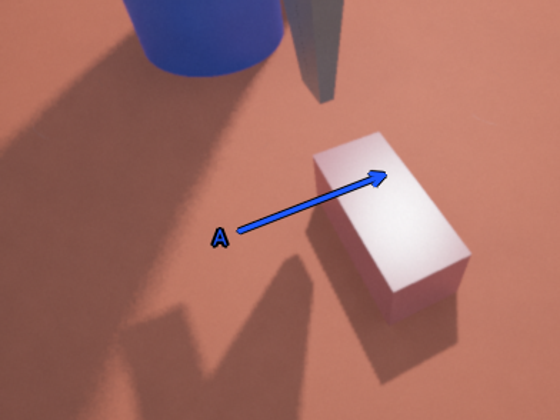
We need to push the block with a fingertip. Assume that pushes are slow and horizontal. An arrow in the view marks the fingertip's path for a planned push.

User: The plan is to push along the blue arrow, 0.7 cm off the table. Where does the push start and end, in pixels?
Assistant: From (239, 231) to (383, 174)

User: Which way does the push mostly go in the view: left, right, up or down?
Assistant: right

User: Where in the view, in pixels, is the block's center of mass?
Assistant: (383, 221)

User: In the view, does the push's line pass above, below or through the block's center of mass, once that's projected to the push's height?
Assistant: Above it

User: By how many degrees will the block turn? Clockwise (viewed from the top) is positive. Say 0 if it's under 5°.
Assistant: 45
